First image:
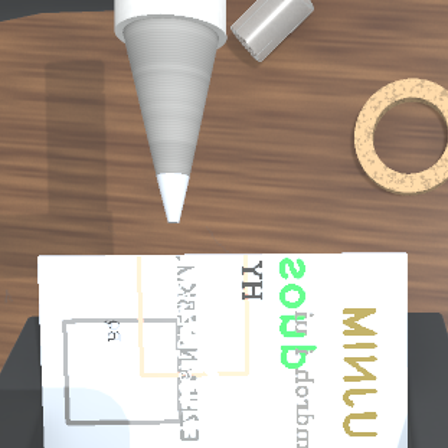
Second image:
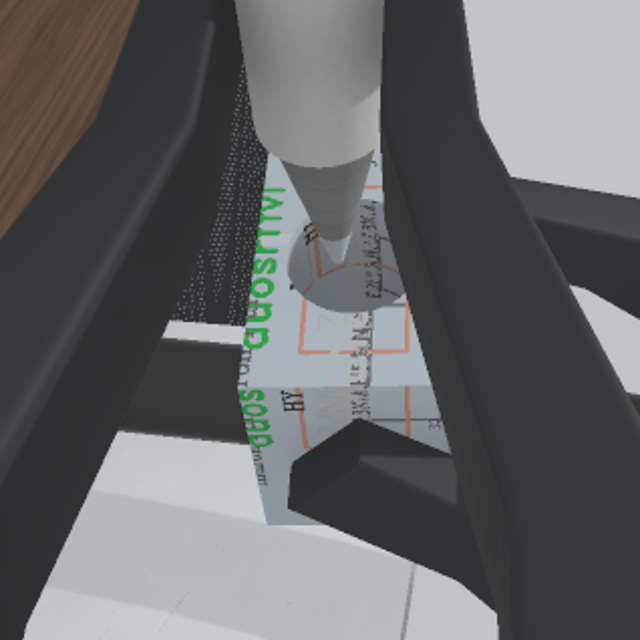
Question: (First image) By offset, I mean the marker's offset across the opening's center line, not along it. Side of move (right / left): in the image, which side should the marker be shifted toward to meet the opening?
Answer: Right
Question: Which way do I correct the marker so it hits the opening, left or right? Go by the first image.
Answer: right
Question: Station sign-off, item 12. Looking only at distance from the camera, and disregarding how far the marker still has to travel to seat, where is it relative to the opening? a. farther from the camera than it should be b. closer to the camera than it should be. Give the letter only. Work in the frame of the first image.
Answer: a
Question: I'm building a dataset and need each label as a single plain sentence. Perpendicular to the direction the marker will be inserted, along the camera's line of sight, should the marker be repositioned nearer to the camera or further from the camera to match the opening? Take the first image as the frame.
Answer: It should be repositioned nearer to the camera.
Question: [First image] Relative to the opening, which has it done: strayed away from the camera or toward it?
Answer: away
